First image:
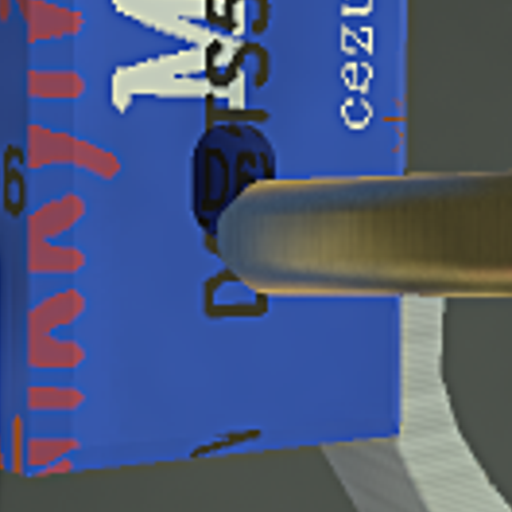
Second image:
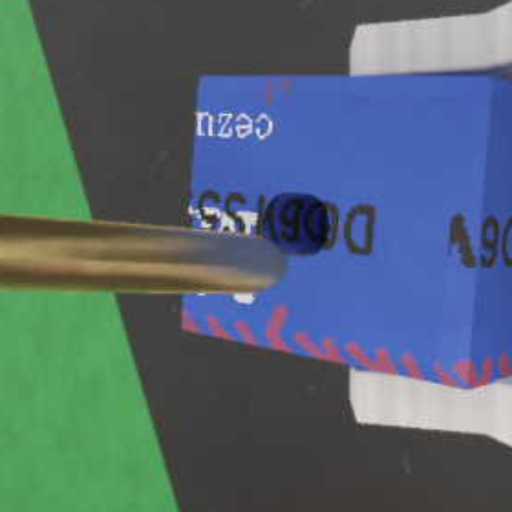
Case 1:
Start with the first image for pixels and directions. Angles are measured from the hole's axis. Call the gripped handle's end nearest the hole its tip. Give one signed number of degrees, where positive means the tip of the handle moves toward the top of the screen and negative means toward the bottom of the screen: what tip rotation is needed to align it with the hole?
5
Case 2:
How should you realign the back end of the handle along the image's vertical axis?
Tilt it down
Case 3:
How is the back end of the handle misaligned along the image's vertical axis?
Tilted up
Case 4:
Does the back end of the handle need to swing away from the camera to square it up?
No
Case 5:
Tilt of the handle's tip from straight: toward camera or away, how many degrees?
Toward, 2°
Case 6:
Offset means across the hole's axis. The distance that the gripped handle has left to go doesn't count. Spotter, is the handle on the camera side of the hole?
Yes
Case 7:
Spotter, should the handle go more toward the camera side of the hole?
No
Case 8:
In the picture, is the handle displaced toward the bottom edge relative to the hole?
Yes
